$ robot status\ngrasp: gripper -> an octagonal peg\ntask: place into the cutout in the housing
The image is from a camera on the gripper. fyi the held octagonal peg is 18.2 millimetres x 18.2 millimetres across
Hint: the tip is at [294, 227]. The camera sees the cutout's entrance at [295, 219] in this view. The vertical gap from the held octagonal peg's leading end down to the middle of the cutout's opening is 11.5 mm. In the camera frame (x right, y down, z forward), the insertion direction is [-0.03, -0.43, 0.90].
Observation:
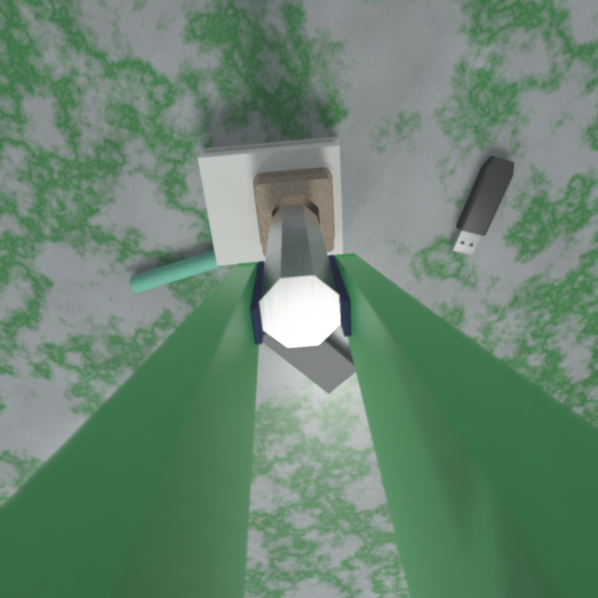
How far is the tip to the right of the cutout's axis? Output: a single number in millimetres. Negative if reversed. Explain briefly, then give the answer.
Tip at [294, 227], cutout at [295, 219]
Gap along the axis ≈ 11.5 mm
Pushed straight in, it lands at [294, 219]
Its miss has a component of 1.9 px to the left
Scale that way ≈ 2.38 px/mm
Offset = 1.9 / 2.38 = 0.8 mm
So: -0.8
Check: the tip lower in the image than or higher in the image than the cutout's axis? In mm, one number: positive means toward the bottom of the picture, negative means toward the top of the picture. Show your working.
Tip at [294, 227], cutout at [295, 219]
Gap along the axis ≈ 11.5 mm
Pushed straight in, it lands at [294, 219]
Its miss has a component of 0.2 px toward the bottom of the picture
Scale that way ≈ 2.34 px/mm
Offset = 0.2 / 2.34 = 0.1 mm
So: 0.1
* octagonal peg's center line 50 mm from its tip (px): [297, 275]
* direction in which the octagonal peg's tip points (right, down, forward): [-0.03, -0.43, 0.90]
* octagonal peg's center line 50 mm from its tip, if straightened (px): [297, 275]
